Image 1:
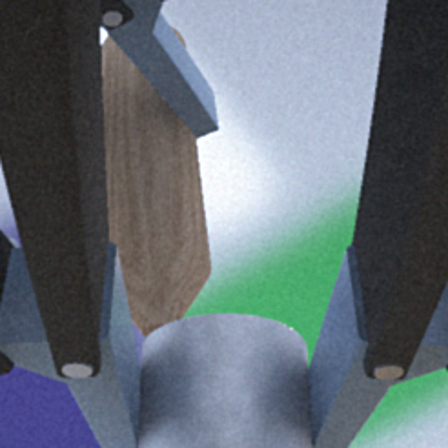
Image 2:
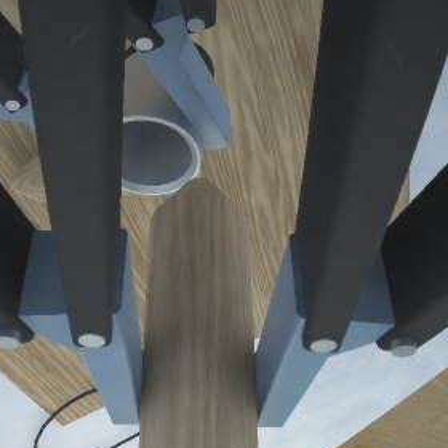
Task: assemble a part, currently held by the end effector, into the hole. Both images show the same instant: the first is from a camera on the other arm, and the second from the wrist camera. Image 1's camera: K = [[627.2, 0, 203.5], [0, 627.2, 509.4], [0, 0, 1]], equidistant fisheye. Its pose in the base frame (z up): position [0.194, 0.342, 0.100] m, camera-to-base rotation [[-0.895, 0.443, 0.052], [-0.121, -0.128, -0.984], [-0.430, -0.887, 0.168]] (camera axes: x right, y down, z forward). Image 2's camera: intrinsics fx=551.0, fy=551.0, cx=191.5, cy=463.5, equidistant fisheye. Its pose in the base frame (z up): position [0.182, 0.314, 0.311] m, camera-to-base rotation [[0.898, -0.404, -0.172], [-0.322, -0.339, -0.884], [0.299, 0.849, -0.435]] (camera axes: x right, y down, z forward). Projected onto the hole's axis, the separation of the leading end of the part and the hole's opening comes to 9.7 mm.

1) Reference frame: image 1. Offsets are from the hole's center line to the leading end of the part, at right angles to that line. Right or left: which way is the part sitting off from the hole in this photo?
left

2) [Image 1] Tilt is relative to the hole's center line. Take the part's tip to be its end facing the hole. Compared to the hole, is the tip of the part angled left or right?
Right.

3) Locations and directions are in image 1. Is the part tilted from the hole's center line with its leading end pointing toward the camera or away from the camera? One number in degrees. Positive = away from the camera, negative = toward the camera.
-3

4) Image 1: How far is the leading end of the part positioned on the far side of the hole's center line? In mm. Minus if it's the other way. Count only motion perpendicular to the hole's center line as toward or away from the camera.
10

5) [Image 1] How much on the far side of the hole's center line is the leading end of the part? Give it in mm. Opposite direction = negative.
10
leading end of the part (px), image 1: x=157, y=331
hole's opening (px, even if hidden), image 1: x=224, y=350
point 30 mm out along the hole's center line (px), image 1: x=222, y=240
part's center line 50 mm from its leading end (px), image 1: x=149, y=181
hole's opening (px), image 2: x=145, y=158
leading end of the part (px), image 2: x=198, y=185
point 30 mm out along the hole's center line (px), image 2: x=130, y=224
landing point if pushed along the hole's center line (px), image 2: x=201, y=165
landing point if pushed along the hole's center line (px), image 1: x=156, y=367

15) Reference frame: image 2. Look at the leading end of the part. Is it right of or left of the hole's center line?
right
